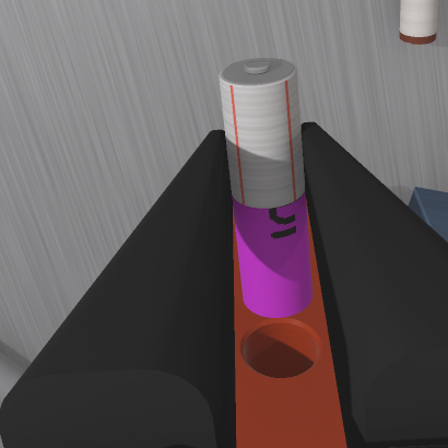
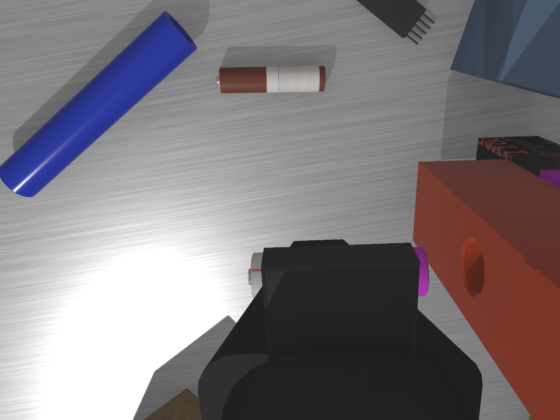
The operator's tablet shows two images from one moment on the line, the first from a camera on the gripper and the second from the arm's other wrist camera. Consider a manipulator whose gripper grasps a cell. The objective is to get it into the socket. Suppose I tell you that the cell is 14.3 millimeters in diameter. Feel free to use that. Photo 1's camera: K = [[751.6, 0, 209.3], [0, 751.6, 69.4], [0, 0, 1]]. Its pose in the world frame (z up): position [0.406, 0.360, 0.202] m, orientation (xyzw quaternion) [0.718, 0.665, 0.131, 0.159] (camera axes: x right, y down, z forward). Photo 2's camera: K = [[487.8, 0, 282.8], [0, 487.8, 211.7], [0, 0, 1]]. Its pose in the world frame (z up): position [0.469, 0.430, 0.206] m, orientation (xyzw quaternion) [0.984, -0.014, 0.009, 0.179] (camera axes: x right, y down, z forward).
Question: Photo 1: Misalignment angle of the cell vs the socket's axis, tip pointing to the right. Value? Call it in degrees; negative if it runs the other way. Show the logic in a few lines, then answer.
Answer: Tip at (277, 296)
50 mm back along its center line: (257, 70)
If it were straight, that would be at (265, 75)
The difference has a component of 7.7 px to the left
At about 5.55 px/mm, that's 7.7 / 5.55 = 1.4 mm
Its tail end leans asin(1.4 / 50) = 2° that way, so its tip points to the right
Answer: 2
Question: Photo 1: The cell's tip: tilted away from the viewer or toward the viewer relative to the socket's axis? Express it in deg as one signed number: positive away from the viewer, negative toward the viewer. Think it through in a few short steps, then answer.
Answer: If it were straight, the cell would be seen about 49° from end-on
It's seen about 52° from end-on
Its tail end leans 52 - 49 = 3° away from the viewer, so its tip points toward the viewer
Answer: -3
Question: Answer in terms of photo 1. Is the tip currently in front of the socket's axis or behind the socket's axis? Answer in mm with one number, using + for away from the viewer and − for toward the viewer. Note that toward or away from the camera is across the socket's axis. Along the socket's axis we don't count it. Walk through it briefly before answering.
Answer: Photo 1: tip at (277, 296), socket at (280, 346)
Photo 2: tip at (423, 271), socket at (471, 267)
Let g be the gap along the axis, d the offset away from photo 1's camera, and s the offset to the right in photo 1
s ≈ 0.0 mm
In photo 1 it looks 9.7 mm out along the axis: 0.72 g + 0.69 d = 9.7
In photo 2 it looks 13.3 mm out along the axis: 0.93 g + 0.32 d - 0.18 s = 13.3
Solving: g = 14.8 mm, d = -1.3 mm
Answer: -1.3
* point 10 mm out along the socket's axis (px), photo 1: (278, 309)
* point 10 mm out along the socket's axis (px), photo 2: (438, 268)
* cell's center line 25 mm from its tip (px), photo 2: (337, 273)
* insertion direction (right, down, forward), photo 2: [1.00, -0.03, 0.01]
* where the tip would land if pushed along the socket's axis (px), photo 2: (473, 269)
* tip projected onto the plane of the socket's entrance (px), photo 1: (280, 351)
